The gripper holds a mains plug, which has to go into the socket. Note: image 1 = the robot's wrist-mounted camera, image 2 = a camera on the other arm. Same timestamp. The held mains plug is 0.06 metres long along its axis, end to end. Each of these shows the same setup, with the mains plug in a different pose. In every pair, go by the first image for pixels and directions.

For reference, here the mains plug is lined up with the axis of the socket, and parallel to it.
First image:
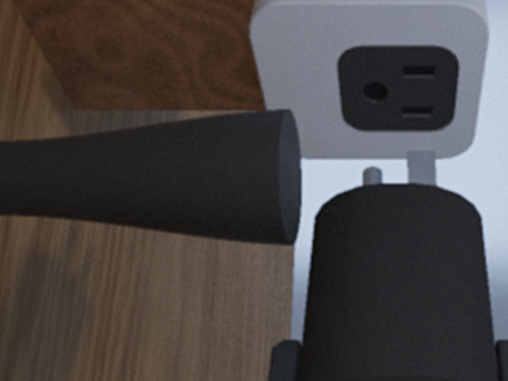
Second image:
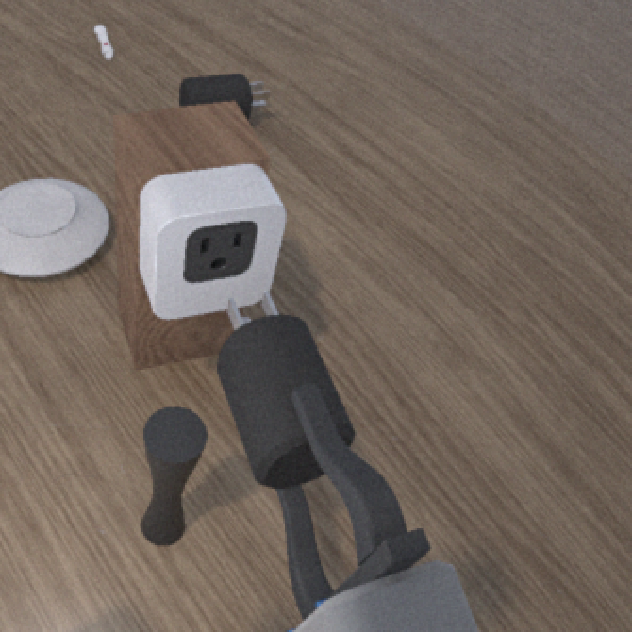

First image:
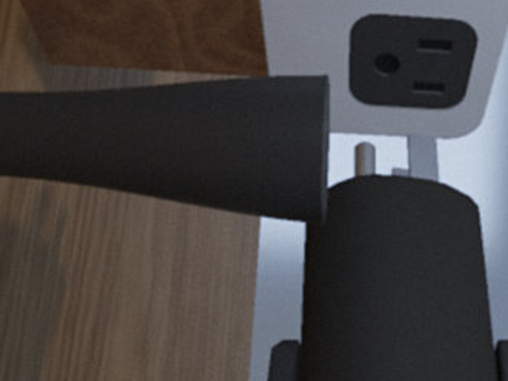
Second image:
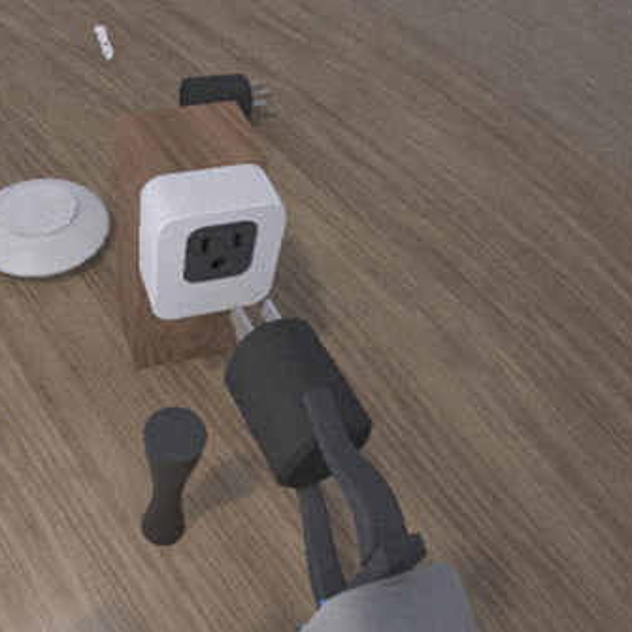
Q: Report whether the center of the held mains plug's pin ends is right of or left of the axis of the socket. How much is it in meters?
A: Left, 0.005 m

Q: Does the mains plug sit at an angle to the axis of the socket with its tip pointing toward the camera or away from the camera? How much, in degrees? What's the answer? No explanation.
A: Toward, 7°

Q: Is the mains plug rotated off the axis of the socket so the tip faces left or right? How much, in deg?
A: Left, 1°

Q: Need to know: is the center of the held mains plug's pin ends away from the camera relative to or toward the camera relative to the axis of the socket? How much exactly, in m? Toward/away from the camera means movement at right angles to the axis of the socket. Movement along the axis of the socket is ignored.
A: 0.000 m
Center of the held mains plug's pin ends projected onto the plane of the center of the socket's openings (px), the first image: (390, 67)

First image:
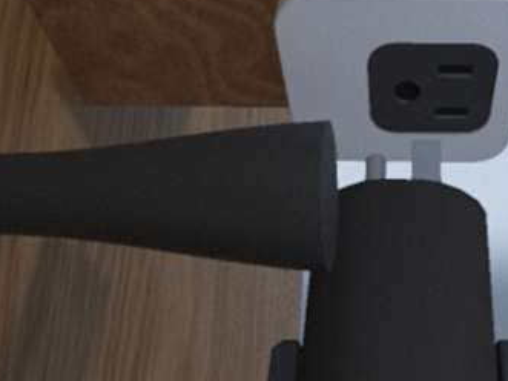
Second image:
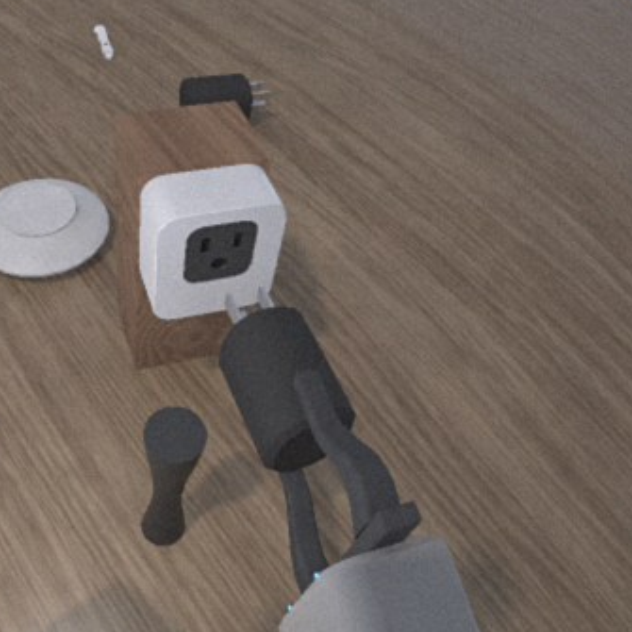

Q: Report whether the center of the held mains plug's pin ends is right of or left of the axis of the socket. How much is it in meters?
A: Left, 0.007 m

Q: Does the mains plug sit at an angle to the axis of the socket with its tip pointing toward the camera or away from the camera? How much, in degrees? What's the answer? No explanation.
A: Toward, 4°

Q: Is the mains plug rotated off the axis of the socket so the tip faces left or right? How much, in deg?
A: 0°

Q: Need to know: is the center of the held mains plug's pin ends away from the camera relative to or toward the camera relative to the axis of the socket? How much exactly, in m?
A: Away, 0.002 m
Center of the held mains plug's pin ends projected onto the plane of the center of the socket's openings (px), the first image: (403, 99)

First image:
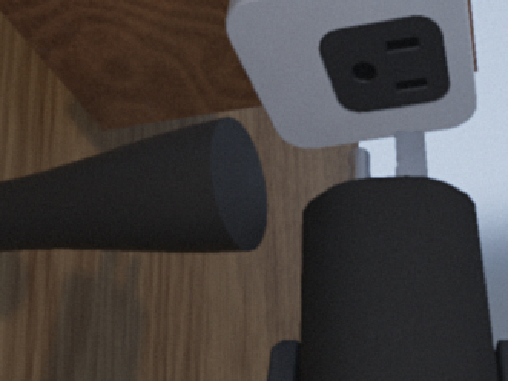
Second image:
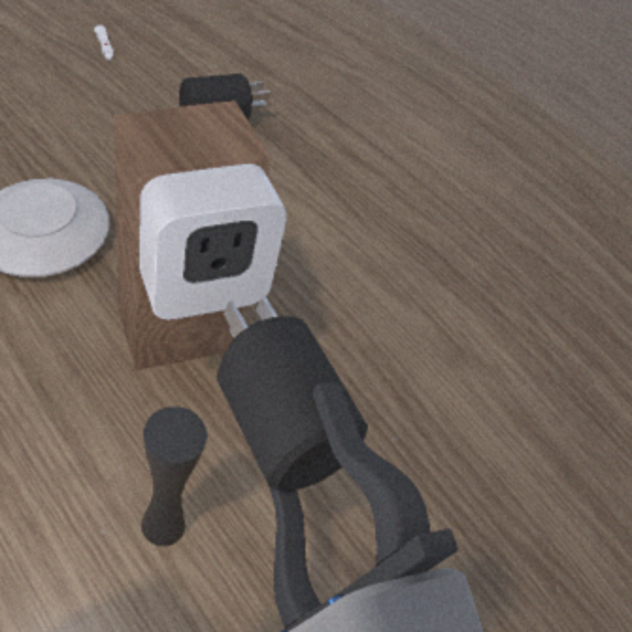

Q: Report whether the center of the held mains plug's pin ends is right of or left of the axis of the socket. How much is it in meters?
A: 0.000 m

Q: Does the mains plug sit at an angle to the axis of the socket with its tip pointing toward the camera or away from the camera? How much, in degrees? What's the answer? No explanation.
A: Toward, 5°

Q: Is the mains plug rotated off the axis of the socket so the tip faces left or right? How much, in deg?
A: Left, 3°

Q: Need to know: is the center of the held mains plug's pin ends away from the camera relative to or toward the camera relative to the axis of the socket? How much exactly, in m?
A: Toward, 0.003 m
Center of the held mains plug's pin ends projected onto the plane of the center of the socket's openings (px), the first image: (385, 60)

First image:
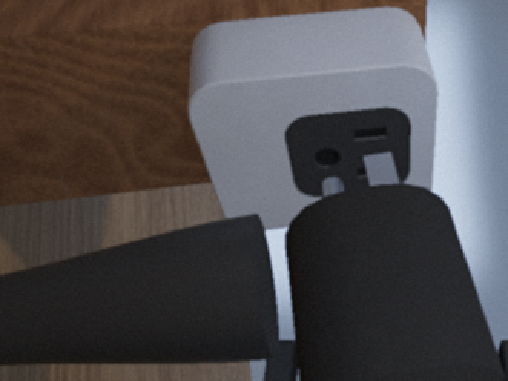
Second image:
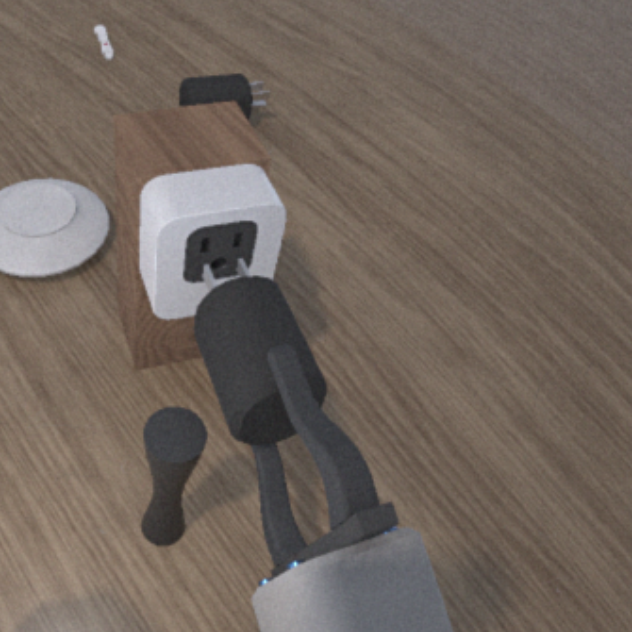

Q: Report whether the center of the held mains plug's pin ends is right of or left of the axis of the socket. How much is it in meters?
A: Right, 0.001 m

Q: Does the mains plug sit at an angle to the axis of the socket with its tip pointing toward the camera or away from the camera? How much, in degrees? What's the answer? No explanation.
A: 0°

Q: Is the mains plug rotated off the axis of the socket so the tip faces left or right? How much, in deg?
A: Left, 2°

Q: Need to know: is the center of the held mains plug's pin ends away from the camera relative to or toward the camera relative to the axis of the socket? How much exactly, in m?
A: Toward, 0.004 m
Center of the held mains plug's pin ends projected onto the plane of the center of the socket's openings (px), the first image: (351, 144)

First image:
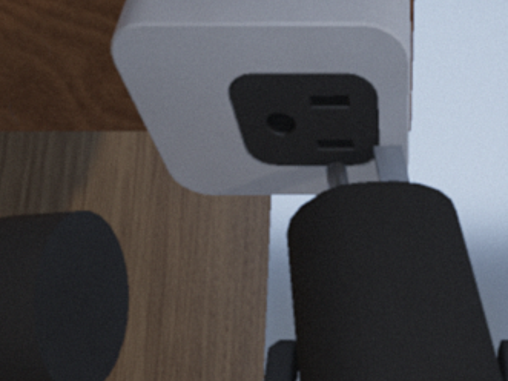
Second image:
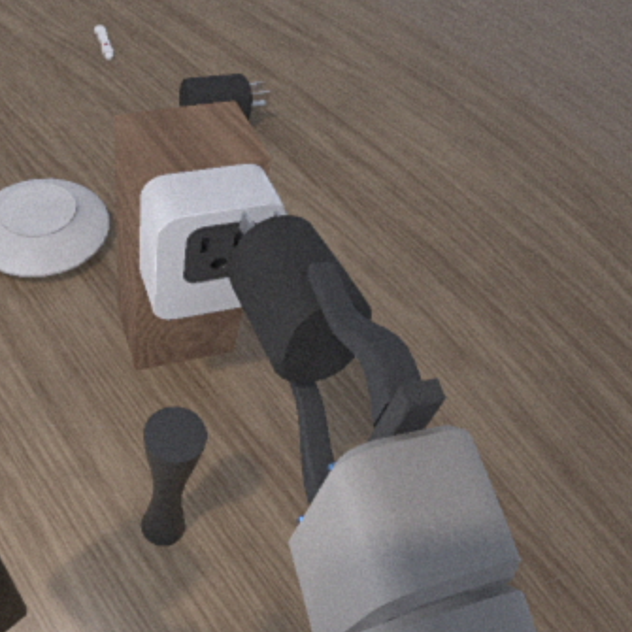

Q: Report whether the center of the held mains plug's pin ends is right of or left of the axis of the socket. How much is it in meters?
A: Right, 0.012 m

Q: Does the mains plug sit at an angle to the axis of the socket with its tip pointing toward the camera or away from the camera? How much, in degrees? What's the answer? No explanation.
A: Away, 2°

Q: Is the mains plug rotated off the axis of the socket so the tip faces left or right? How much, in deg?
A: Left, 9°

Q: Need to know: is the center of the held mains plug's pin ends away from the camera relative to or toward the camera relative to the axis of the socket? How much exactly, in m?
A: Away, 0.010 m
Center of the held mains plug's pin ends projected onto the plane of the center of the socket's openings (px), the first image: (361, 161)
